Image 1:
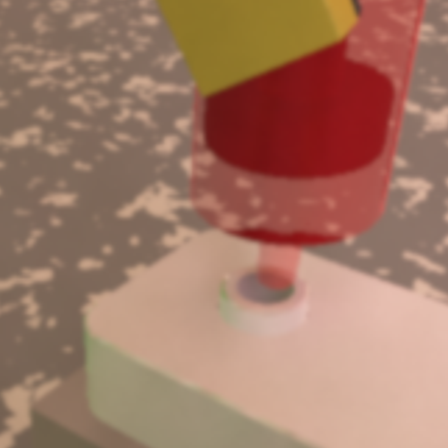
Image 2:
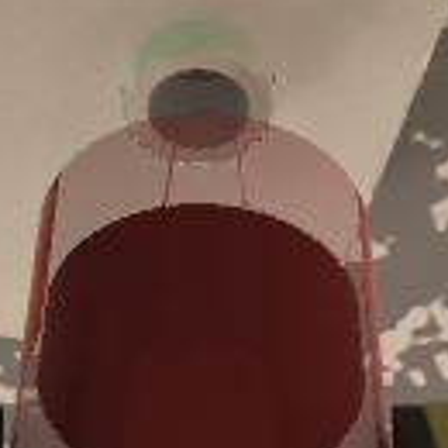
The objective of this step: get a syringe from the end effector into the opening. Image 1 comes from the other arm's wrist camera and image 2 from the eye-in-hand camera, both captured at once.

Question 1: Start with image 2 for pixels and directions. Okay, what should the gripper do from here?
Shift the syringe 1.2 mm to the near side. Then guide it straight in.
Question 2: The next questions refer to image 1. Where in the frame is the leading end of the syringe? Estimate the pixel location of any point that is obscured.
(276, 279)
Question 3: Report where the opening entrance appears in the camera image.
(265, 287)
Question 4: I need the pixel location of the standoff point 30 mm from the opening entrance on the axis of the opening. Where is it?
(291, 46)
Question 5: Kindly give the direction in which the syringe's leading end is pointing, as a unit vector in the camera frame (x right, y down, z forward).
[0.03, 0.75, 0.66]
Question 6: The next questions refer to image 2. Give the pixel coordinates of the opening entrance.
(198, 110)
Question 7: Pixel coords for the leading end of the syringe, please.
(205, 134)
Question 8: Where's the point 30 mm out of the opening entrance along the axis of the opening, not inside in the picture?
(191, 428)
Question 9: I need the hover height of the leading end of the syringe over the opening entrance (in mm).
1.3 mm
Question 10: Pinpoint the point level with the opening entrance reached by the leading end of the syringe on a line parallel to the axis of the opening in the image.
(206, 123)
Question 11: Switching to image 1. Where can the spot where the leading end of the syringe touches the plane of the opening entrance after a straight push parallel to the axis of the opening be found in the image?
(275, 287)
